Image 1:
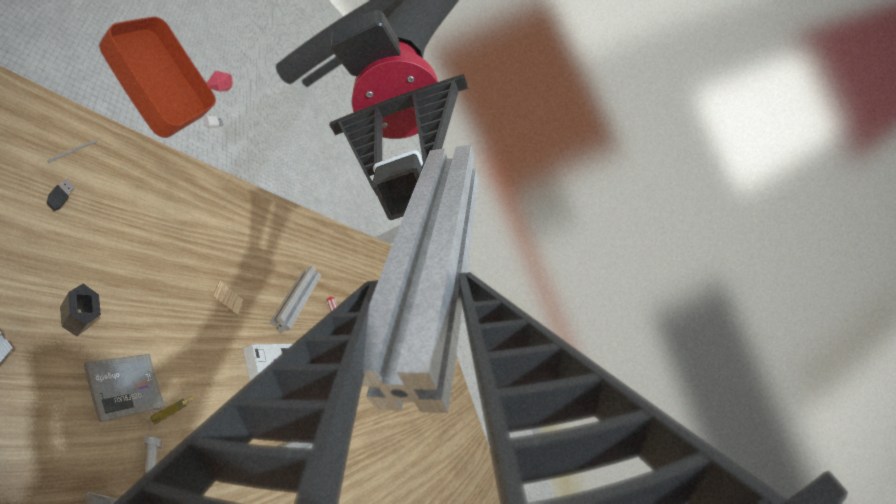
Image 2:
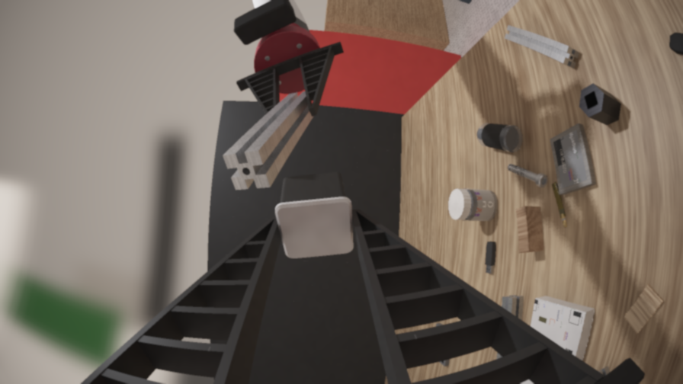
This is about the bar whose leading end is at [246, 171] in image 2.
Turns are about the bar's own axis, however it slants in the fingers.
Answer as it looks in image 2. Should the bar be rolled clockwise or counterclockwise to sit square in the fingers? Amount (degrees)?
counterclockwise, 9.0°
